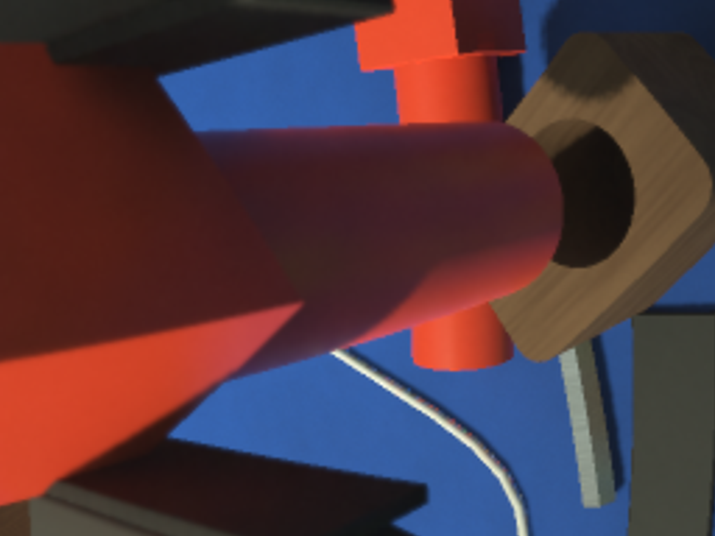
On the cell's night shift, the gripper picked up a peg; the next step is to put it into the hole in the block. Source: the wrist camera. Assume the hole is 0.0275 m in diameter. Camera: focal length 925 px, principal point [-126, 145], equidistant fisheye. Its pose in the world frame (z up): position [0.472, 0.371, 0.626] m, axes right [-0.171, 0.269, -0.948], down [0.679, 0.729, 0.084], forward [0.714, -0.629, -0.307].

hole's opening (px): [573, 193]
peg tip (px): [488, 209]
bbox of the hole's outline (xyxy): [515, 119, 634, 268]
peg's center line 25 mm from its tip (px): [404, 224]
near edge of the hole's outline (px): [633, 177]
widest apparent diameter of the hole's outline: 150 px
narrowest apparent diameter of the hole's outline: 119 px
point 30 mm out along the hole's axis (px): [489, 216]
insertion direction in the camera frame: [0.95, -0.08, 0.31]
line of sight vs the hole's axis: 29.7°
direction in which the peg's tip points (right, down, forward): [0.91, -0.03, 0.40]
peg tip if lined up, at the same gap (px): [471, 220]
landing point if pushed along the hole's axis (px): [588, 183]

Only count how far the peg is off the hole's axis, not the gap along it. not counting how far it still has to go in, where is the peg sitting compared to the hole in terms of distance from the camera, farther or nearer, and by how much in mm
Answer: nearer, 4 mm

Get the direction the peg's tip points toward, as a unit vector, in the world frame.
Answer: [0.11, -0.03, -0.99]

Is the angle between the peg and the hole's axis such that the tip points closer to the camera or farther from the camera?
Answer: farther

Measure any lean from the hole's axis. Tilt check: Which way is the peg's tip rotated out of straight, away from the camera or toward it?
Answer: The tip is rotated 6.4° away from the camera.

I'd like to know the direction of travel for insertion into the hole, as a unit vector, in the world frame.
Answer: [0.00, 0.00, -1.00]

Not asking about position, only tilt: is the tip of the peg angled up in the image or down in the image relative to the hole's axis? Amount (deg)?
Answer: 1.4° down

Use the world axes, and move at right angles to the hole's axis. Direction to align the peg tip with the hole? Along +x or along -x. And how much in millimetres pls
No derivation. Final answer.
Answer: 4 mm +x

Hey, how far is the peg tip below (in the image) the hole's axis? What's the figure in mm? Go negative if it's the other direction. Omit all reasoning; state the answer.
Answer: -1

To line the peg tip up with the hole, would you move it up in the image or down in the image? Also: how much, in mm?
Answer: 1 mm down
